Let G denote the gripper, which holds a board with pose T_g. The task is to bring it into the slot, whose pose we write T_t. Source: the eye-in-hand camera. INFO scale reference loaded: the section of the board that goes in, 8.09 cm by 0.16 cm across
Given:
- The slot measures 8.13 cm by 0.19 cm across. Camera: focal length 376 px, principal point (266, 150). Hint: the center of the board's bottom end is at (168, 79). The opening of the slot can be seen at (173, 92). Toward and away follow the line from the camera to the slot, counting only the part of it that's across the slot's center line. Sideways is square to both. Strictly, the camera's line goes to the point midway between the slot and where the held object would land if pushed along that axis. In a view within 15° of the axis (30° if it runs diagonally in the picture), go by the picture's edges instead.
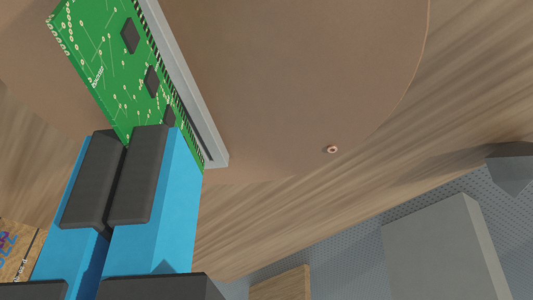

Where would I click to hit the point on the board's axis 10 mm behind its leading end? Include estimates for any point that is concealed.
(162, 100)
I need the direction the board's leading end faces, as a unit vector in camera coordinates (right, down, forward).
[0.01, -0.75, 0.66]
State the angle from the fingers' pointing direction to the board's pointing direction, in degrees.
4
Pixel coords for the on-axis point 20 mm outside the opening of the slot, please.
(161, 135)
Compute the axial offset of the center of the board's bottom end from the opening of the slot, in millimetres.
6.8
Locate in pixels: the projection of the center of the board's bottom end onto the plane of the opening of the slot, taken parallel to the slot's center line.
(172, 65)
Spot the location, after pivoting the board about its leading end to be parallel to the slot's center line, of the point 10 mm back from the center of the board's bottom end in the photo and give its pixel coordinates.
(161, 101)
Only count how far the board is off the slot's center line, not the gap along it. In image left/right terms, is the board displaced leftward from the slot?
Yes
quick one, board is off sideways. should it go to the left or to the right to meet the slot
to the right
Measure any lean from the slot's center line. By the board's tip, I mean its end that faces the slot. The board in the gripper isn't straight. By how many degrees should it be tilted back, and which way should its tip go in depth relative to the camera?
3°, tip toward the camera
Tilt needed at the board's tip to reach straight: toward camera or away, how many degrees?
Toward, 3°
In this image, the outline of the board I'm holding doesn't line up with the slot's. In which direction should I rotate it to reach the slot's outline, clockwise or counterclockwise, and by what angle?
Counterclockwise, 4°.
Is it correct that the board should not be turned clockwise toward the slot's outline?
Yes
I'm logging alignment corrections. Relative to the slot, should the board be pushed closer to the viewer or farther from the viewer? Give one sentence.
It should be pushed farther from the viewer.
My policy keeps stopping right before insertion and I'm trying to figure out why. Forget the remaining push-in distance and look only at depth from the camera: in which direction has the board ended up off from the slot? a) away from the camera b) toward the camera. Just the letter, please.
b
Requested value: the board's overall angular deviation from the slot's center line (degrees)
3
